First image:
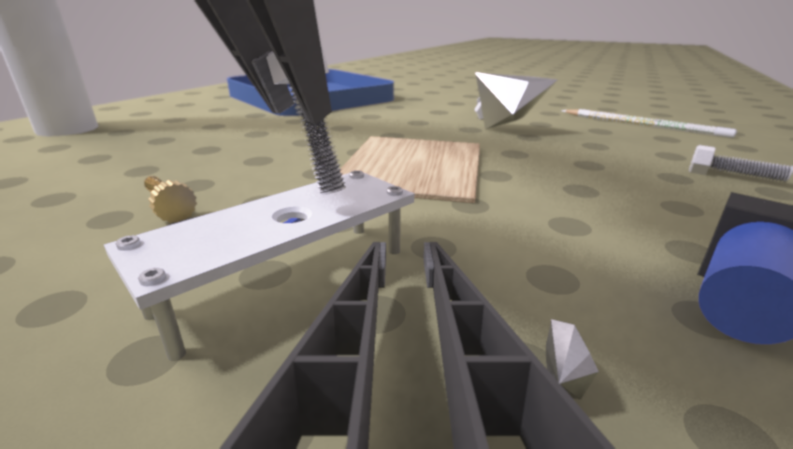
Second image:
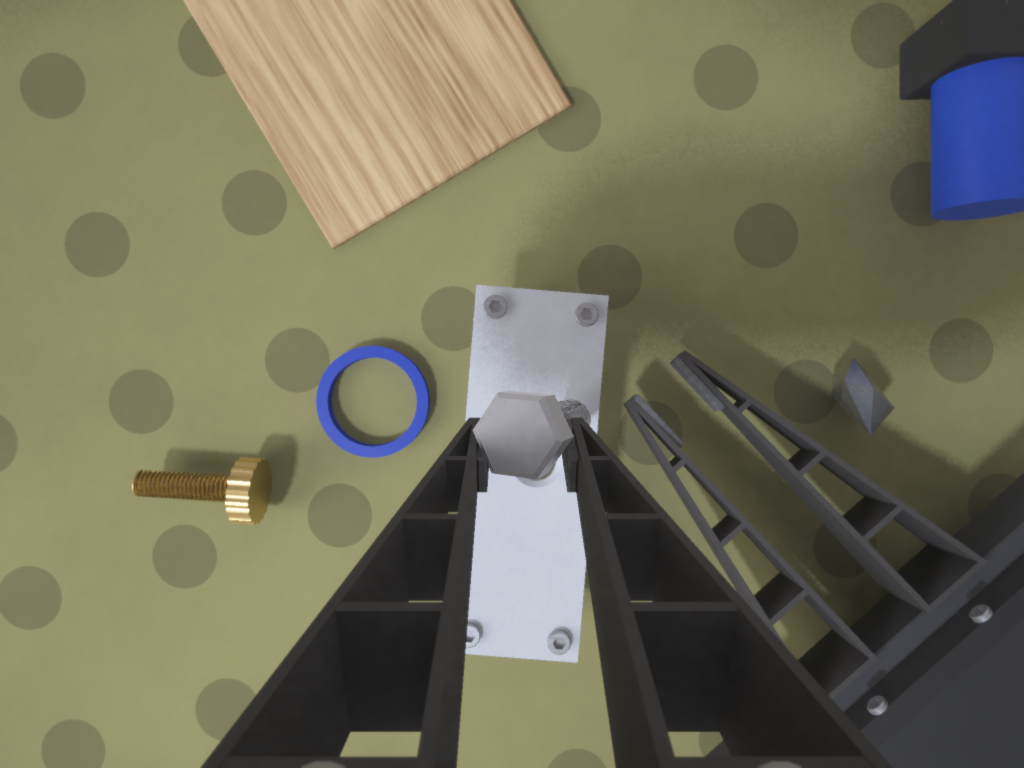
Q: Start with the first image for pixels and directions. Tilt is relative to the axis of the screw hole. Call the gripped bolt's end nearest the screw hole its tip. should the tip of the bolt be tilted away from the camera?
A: yes
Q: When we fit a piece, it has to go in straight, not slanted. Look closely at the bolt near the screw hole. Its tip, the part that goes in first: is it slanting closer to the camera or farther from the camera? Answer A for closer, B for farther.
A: A
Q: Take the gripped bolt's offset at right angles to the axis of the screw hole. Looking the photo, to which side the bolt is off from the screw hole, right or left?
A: Right
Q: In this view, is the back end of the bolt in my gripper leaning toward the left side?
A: Yes
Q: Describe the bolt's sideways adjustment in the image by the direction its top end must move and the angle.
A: Right, 11°
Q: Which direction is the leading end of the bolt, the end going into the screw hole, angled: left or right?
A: right
